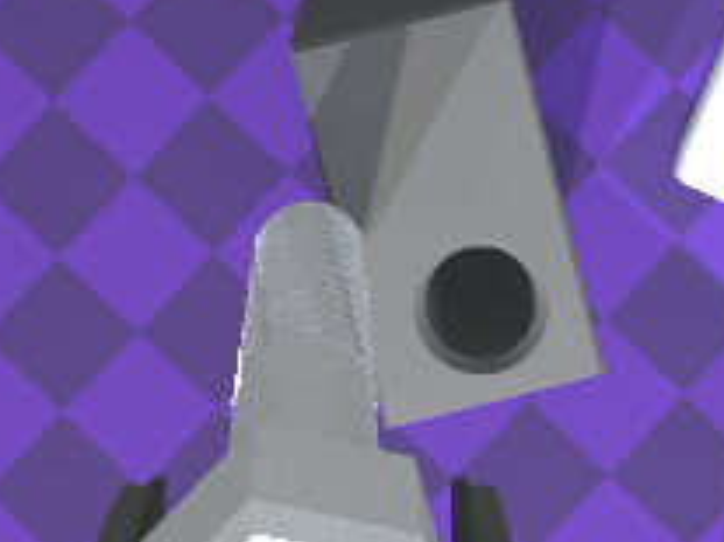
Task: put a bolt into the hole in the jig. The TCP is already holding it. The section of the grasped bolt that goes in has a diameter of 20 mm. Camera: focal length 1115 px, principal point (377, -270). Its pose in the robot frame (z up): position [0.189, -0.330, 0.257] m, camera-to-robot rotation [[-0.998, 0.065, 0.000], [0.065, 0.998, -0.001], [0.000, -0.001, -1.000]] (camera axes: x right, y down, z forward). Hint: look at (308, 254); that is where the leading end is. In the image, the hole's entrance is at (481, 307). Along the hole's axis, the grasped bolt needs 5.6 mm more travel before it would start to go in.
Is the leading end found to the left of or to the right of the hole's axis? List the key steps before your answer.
Leading end at (308, 254), hole at (481, 307)
Gap along the axis ≈ 5.6 mm
Pushed straight in, it lands at (310, 239)
Its miss has a component of 168.5 px to the left
Scale that way ≈ 5.54 px/mm
Offset = 168.5 / 5.54 = 30.4 mm
Final answer: left

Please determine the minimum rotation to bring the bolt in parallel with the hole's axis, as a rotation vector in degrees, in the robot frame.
[2, 3, 0]

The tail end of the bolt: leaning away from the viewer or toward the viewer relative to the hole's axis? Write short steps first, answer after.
If it were straight, the bolt would be seen about 25° from end-on
It's seen about 27° from end-on
Its tail end leans 27 - 25 = 2° away from the viewer, so its leading end points toward the viewer
Final answer: away

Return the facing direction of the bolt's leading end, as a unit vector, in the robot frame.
[0.05, -0.03, -1.00]

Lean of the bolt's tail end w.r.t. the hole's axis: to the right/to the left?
right

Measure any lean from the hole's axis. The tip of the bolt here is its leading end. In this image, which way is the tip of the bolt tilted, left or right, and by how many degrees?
Left, 3 degrees

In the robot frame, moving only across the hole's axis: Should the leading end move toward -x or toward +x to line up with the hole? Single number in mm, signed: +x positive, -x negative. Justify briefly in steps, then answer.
Move to the right ≈ 30.4 mm, along [-1.00, 0.03, 0.00]
Move away from the viewer ≈ 13.3 mm, along [0.03, 1.00, 0.00]
x: 30.4 × -1.0 + 13.3 × 0.03 = -30.0 mm
Final answer: -30.0

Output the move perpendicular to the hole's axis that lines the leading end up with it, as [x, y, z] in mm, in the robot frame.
[-30.0, 14.2, 0.0]

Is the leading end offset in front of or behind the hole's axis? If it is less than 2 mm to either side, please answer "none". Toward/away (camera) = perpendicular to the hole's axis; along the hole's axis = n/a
in front

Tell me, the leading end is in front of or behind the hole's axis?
in front

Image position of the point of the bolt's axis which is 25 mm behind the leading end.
(306, 334)

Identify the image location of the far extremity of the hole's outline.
(483, 363)

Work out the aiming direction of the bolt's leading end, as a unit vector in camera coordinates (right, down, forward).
[-0.05, -0.02, 1.00]

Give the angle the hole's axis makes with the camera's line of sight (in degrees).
28 deg

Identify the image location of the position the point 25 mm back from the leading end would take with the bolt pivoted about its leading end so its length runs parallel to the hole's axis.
(298, 330)

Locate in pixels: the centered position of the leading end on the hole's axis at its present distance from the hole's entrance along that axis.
(484, 323)
